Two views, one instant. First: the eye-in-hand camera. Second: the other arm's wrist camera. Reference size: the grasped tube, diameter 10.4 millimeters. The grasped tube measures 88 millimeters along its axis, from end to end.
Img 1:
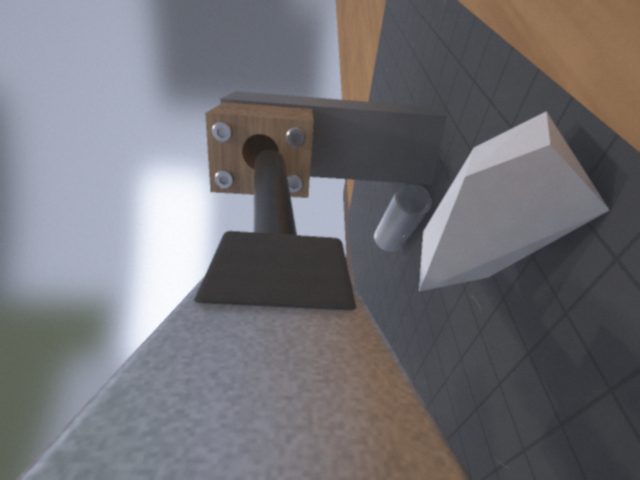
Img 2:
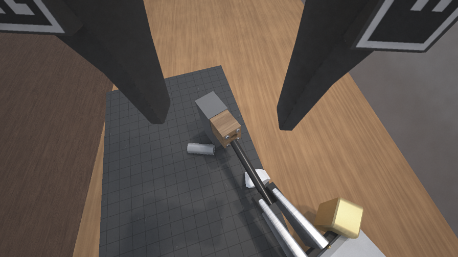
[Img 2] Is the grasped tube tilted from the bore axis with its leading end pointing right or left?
Right
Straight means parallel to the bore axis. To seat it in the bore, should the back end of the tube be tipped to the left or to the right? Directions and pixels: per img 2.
right
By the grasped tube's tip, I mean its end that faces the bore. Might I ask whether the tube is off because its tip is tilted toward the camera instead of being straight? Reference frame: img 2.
Yes
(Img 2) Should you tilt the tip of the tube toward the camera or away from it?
away
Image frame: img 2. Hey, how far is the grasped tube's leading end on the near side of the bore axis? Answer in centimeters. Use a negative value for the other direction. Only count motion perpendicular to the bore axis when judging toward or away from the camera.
-0.27
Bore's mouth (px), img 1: (260, 152)
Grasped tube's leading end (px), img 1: (269, 164)
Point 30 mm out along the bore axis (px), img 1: (249, 178)
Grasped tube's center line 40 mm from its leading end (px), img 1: (274, 222)
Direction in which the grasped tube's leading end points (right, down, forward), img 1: [-0.15, -0.55, 0.82]
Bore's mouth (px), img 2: (233, 137)
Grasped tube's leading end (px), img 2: (233, 141)
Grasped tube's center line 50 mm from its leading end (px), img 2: (253, 174)
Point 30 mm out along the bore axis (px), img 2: (247, 154)
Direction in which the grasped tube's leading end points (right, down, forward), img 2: [-0.48, -0.81, 0.34]
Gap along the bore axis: 0.37 cm
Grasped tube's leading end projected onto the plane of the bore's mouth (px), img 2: (231, 139)
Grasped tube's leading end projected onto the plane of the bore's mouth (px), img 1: (270, 161)
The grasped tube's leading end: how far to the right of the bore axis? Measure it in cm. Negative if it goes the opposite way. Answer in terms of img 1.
0.33
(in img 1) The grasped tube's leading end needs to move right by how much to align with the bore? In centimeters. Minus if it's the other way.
-0.33
